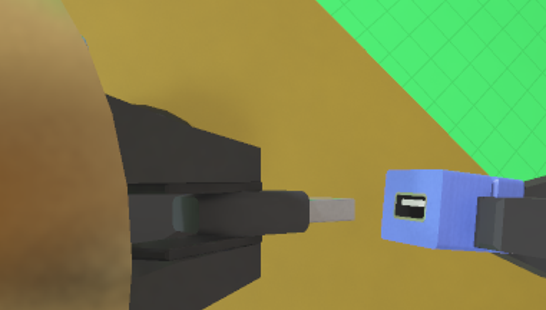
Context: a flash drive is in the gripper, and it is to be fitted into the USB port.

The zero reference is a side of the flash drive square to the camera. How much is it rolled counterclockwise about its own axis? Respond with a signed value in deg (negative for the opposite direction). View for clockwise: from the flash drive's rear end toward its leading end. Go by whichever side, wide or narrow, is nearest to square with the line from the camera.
-3

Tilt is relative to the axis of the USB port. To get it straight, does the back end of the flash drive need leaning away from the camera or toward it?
Away from the camera

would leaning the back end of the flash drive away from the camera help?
yes

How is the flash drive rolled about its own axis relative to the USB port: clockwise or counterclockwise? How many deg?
counterclockwise, 1 deg

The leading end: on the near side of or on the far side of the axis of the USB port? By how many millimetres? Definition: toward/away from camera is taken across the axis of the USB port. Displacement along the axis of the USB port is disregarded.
near side, 0.5 mm

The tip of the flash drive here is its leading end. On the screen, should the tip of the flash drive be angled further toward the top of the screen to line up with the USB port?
No

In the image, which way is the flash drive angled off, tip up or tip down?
Tip up

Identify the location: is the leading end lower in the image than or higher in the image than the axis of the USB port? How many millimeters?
lower, 1.8 mm

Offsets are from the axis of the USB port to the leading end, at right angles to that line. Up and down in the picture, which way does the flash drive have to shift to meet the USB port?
Up
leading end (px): [338, 208]
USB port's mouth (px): [409, 206]
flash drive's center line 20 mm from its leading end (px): [253, 211]
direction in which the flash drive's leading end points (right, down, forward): [0.79, 0.02, 0.61]
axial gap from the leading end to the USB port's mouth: 18.0 mm
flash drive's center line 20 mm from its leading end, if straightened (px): [246, 200]
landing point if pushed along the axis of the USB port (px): [410, 214]
